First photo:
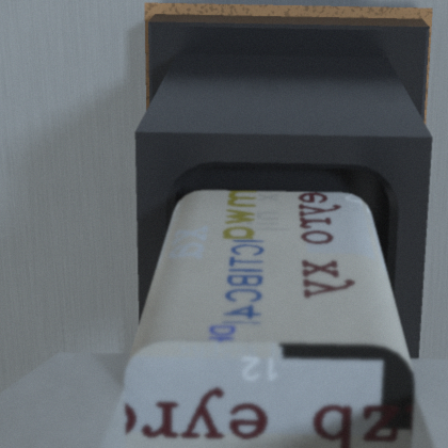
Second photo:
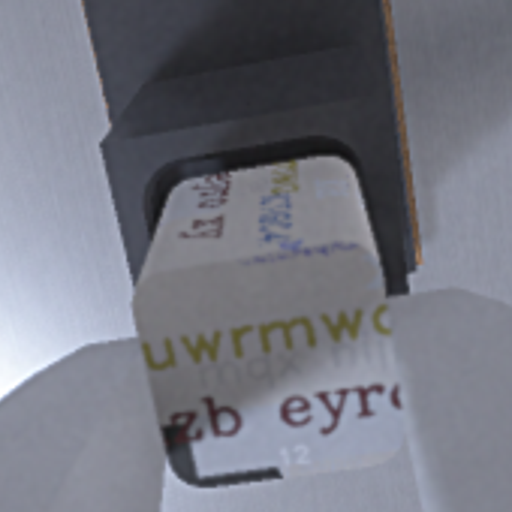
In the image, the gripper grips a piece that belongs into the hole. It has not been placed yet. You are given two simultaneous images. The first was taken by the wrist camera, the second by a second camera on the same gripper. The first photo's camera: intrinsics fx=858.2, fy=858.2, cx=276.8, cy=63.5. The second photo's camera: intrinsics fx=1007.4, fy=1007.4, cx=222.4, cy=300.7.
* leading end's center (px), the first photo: (271, 283)
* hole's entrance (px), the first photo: (280, 271)
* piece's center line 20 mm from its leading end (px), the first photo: (269, 373)
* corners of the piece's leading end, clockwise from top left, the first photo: (172, 189), (373, 193), (365, 373), (174, 369)
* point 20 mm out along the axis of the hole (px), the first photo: (281, 355)
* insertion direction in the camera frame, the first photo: [0.00, -0.23, 0.97]
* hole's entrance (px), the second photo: (264, 253)
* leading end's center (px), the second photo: (272, 258)
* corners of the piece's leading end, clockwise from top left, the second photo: (161, 184), (352, 151), (378, 328), (199, 356)
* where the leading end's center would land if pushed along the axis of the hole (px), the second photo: (272, 250)
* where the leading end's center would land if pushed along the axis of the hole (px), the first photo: (271, 272)

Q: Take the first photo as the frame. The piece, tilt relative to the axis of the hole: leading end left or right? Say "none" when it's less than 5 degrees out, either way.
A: none

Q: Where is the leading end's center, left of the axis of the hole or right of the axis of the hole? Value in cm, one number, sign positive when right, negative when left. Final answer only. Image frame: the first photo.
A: -0.1

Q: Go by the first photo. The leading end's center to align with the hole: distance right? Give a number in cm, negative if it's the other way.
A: 0.1

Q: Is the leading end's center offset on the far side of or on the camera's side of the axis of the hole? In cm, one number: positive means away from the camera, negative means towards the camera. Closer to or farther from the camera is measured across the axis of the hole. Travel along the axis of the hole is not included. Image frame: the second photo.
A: 0.0
